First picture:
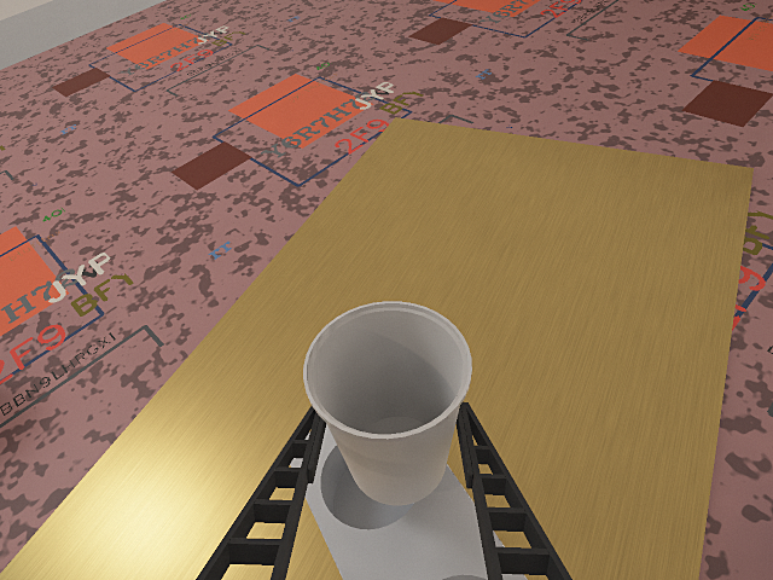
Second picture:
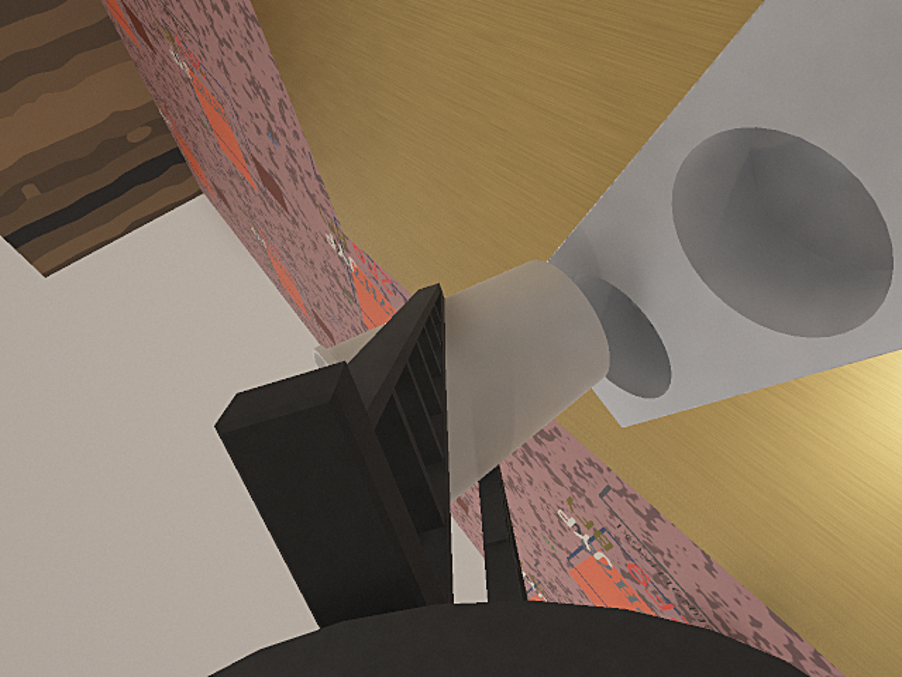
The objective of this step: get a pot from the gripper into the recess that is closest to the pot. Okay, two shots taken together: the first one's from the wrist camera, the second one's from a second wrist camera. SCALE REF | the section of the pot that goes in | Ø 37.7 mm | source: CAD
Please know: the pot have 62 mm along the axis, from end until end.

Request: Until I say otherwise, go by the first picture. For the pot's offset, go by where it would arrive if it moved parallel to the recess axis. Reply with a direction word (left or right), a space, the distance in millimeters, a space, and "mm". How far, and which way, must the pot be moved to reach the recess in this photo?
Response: left 12.4 mm

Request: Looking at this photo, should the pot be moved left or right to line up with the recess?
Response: It should be moved left.

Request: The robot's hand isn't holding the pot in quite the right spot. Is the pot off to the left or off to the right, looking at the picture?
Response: It's off to the right.

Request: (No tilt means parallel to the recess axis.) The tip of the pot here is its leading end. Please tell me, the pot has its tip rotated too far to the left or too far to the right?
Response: Too far to the left.

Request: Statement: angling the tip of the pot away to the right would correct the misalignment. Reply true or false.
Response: true

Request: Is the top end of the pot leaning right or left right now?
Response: Right
